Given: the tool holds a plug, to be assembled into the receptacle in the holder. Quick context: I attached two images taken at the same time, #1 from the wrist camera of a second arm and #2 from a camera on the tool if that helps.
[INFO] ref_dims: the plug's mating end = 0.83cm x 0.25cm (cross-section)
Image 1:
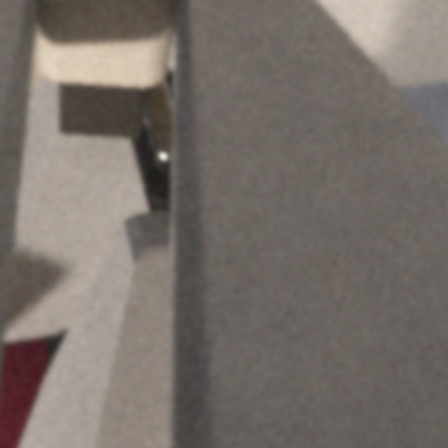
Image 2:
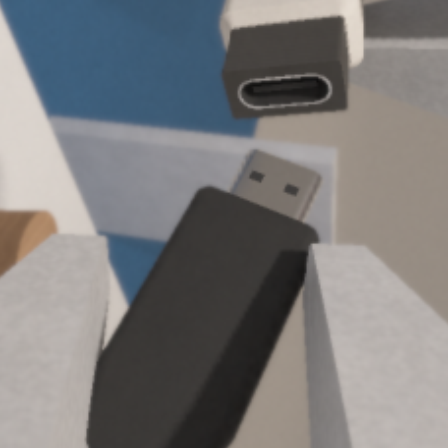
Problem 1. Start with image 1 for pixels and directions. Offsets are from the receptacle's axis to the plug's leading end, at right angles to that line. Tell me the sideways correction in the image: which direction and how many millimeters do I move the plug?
Left, 5.1 mm

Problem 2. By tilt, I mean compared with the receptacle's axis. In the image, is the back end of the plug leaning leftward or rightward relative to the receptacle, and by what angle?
Rightward, 4°

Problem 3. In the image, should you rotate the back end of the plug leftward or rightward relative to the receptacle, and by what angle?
Leftward, 4°

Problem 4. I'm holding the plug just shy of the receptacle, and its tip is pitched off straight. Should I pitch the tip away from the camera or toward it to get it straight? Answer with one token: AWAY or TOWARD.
AWAY
